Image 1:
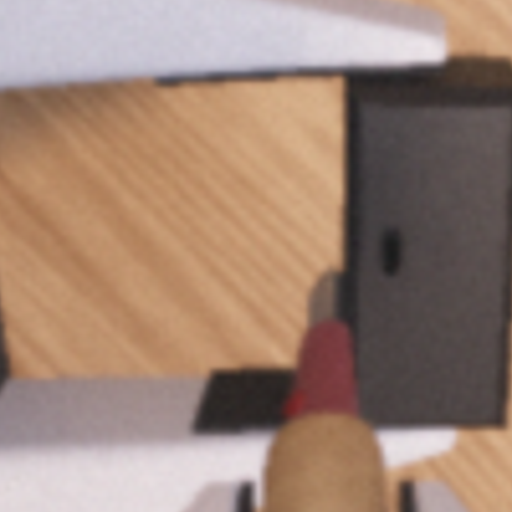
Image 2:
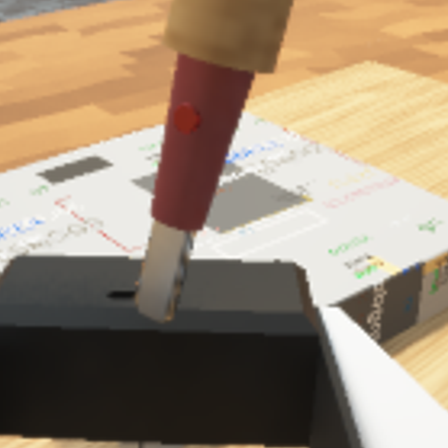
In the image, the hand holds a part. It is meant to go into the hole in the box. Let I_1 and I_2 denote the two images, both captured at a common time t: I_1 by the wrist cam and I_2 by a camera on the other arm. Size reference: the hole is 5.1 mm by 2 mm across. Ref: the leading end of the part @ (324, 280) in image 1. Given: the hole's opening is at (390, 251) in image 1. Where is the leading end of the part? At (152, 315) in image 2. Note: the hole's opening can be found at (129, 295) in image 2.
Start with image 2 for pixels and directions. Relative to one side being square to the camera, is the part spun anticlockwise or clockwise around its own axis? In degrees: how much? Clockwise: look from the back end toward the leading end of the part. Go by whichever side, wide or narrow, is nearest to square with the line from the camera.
Unclear from this view: somewhere between 39 deg clockwise and 6 deg clockwise. A closer look or another angle would help.
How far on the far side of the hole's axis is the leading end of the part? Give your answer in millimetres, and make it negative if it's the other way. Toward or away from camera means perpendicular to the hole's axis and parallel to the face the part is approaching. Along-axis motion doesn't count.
-6.7
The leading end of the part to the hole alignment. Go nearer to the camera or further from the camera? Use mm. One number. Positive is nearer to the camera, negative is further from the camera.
-6.7
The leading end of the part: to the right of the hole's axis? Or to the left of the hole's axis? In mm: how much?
right, 2.3 mm
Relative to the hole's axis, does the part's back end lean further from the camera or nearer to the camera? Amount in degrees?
0 deg
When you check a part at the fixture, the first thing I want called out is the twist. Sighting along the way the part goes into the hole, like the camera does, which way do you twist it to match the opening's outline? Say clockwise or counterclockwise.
counterclockwise
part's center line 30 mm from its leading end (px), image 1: (323, 486)
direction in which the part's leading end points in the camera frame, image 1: [-0.01, -0.66, 0.75]
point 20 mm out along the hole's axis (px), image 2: (128, 115)
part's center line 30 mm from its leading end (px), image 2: (225, 25)
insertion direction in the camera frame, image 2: [0.00, 0.91, 0.41]
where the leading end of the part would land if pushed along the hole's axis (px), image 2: (152, 322)
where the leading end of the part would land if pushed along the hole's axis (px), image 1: (324, 277)
